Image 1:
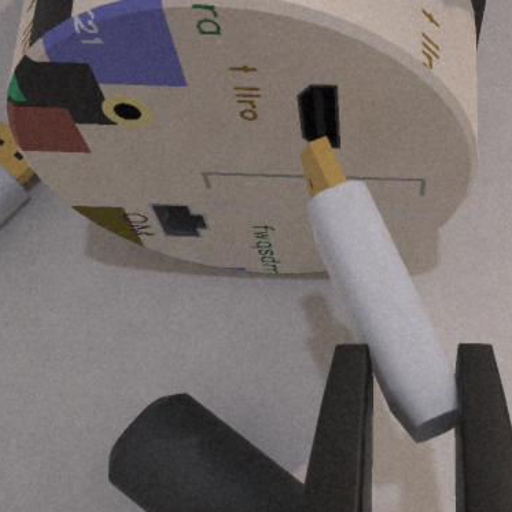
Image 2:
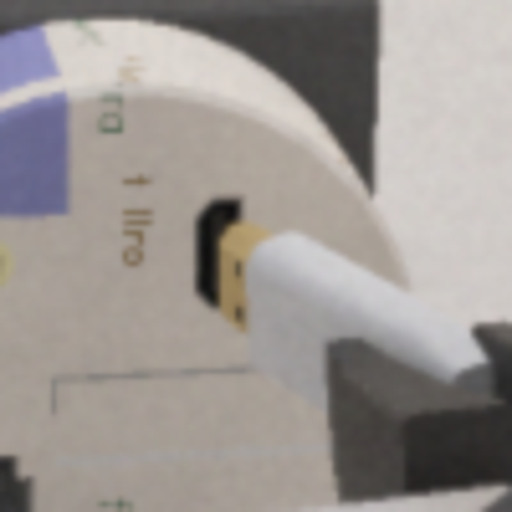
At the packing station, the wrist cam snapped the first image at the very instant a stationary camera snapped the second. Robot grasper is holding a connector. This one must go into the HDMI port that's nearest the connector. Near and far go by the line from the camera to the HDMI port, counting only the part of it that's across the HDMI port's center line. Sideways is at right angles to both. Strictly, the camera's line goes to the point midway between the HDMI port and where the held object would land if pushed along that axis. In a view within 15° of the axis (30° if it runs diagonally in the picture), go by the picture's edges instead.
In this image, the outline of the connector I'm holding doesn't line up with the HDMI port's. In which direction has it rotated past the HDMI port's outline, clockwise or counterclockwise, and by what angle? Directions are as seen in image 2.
Counterclockwise, 3°.

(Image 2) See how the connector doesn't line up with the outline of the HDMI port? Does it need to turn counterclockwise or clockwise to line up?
clockwise

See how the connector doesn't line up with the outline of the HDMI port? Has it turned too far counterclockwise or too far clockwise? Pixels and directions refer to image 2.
counterclockwise

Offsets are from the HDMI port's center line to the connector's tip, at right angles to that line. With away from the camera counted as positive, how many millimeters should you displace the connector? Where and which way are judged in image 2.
1.1 mm

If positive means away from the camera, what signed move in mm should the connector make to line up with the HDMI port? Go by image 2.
+1.1 mm

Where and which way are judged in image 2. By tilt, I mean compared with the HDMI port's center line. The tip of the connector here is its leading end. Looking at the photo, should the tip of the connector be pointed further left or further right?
It should be pointed further right.
